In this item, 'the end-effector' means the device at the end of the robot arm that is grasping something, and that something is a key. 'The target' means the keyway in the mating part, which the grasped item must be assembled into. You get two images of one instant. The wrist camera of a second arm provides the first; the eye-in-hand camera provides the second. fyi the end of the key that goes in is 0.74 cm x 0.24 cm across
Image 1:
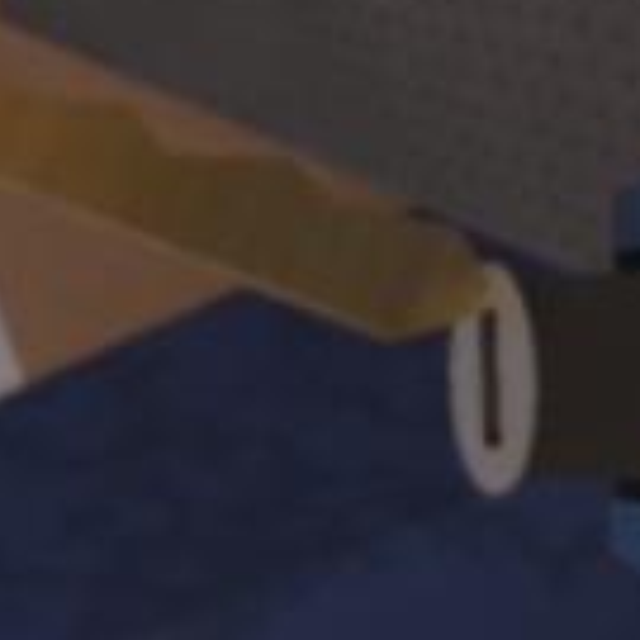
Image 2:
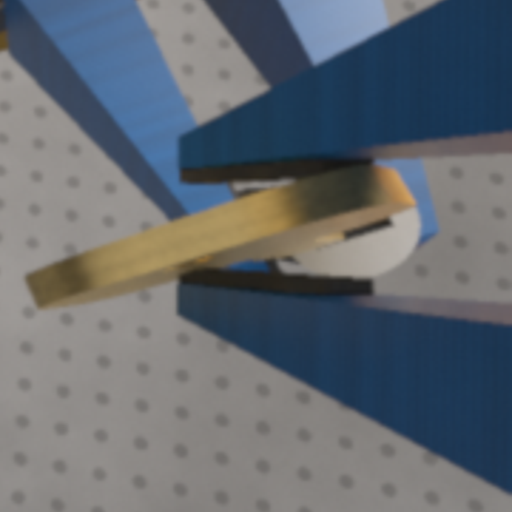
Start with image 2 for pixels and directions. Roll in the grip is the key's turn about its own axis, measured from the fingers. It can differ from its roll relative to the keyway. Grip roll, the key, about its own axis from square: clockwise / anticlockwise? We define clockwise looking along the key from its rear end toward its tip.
Anticlockwise
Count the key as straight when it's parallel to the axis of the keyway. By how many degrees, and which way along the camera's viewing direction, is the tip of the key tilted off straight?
27.1° away from the camera
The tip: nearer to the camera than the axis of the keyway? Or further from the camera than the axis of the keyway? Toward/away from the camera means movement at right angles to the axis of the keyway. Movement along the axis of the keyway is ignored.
Nearer
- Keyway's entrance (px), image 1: (490, 378)
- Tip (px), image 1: (470, 300)
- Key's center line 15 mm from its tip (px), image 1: (221, 202)
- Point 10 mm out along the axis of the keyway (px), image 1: (294, 381)
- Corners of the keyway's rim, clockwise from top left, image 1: (478, 311), (497, 306), (503, 448), (483, 448)
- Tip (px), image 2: (307, 241)
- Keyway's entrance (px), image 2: (348, 226)
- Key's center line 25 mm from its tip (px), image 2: (259, 243)
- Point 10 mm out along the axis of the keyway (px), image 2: (389, 230)
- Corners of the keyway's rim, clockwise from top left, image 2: (304, 227), (382, 203), (394, 225), (315, 250)
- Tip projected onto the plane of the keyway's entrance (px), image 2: (305, 240)
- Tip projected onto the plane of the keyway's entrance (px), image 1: (487, 300)
